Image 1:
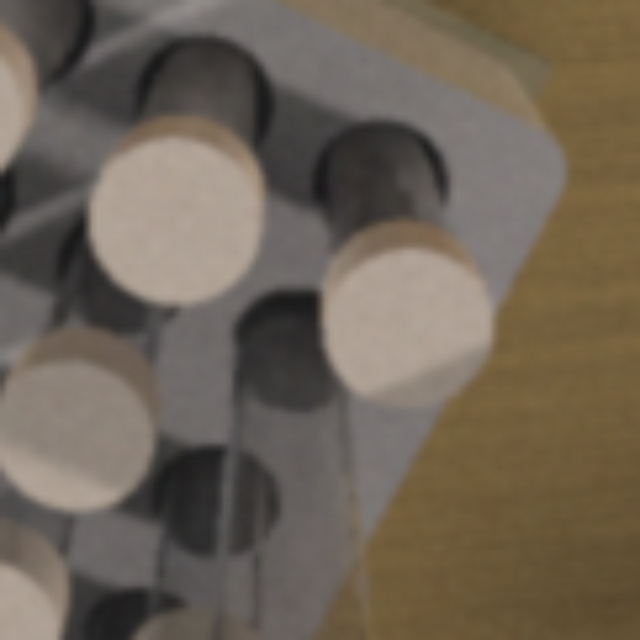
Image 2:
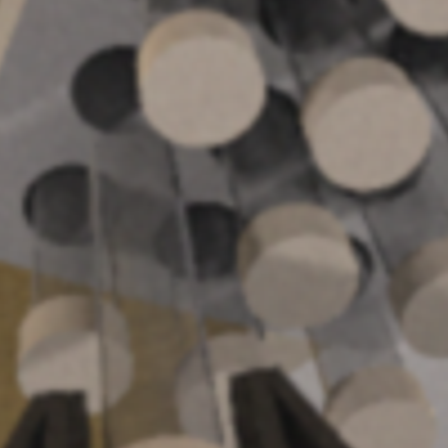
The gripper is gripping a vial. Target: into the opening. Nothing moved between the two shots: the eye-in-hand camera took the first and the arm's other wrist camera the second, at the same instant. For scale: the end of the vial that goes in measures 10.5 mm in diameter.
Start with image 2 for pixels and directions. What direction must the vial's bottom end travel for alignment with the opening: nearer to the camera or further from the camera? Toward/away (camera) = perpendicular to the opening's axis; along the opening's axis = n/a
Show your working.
Image 2: tip at (132, 157), opening at (121, 90)
Image 1: tip at (290, 365), opening at (295, 350)
Let g be the gap along the axis, d the offset away from image 2's camera, and s the offset to the right in image 2
s ≈ 0.4 mm
In image 2 it looks 8.7 mm out along the axis: 0.42 g + 0.91 d = 8.7
In image 1 it looks 1.4 mm out along the axis: 0.36 g - 0.93 d - 0.01 s = 1.4
Solving: g = 13.0 mm, d = 3.5 mm
Answer: nearer

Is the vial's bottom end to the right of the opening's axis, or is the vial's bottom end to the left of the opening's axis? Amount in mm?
right, 0.4 mm
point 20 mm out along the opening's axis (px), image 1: (295, 431)
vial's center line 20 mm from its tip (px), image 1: (290, 456)
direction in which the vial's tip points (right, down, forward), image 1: [0.00, -0.27, 0.96]
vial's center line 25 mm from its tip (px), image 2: (143, 259)
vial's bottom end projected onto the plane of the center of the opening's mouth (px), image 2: (127, 113)
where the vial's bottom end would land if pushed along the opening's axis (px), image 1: (290, 317)
